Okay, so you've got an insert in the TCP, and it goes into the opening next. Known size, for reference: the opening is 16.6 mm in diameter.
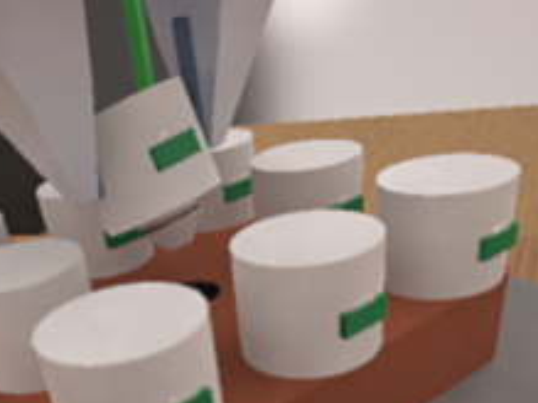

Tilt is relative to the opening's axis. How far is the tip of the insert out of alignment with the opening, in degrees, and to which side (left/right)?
15 degrees, right

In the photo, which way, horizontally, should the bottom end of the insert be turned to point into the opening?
Left

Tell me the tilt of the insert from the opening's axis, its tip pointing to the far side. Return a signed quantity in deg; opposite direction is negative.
-12

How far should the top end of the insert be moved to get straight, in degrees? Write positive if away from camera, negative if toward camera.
-12°

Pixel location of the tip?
(180,244)

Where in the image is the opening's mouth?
(190,293)

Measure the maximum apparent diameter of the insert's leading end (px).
28 px

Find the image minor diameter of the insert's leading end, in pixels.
3 px

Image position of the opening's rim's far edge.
(188,282)

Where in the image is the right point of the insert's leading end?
(193,238)

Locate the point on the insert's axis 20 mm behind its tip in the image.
(145,166)

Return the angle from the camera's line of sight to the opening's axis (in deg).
67°

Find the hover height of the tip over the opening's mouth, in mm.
14 mm

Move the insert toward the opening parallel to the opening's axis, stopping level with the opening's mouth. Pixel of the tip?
(188,297)
